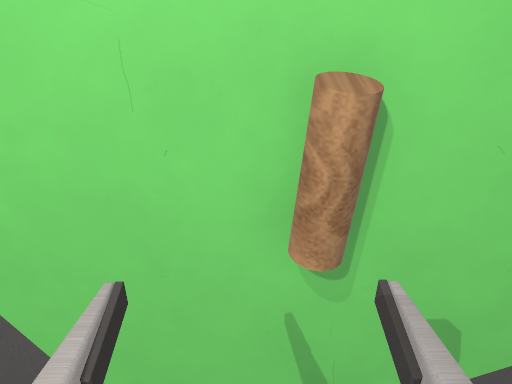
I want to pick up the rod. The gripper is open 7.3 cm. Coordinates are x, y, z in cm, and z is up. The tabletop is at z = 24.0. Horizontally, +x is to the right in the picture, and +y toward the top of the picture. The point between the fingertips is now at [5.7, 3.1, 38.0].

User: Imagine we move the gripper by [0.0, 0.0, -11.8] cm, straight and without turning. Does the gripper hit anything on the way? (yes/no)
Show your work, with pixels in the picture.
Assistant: Path of the gripper's tip: [251, 290] to [250, 127]
Height above the table: 14.0 cm to 2.2 cm
After 10.8 cm, a finger hits the rod at [332, 142].
Answer: yes
